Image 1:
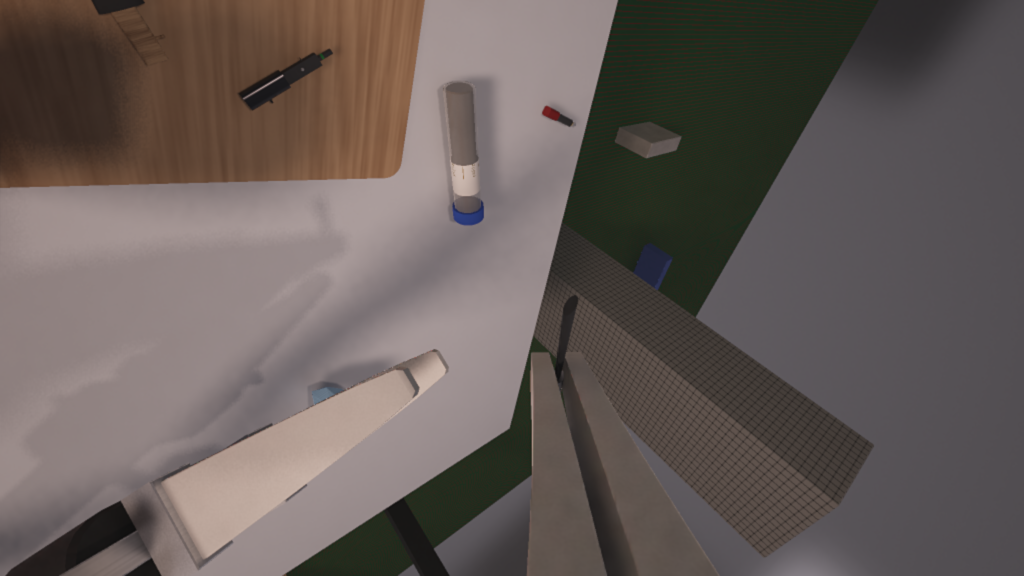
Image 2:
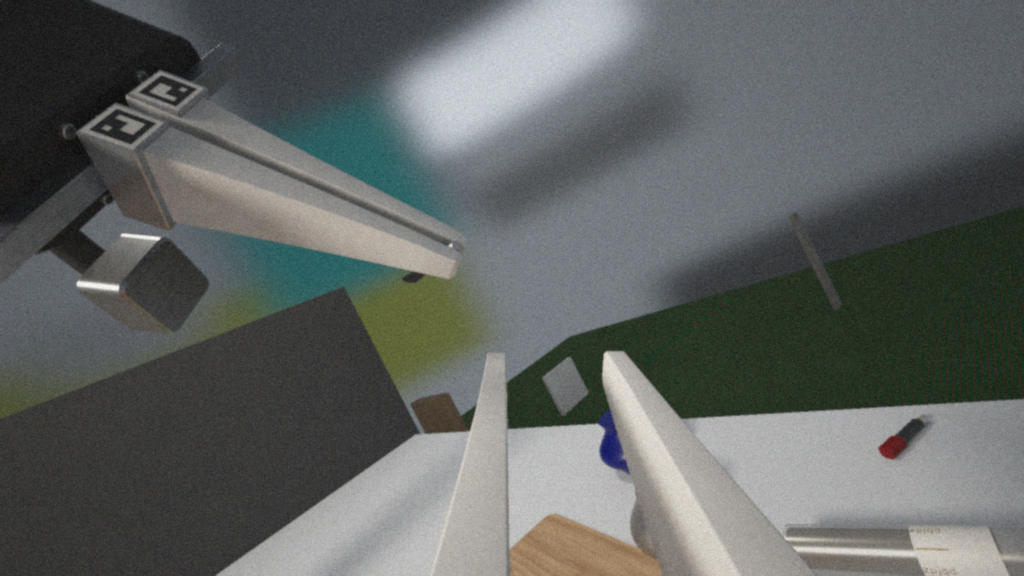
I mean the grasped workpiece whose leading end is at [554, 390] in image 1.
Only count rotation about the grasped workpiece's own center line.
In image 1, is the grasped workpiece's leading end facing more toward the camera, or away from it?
away

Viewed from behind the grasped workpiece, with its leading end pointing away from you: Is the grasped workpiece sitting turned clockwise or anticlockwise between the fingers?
clockwise
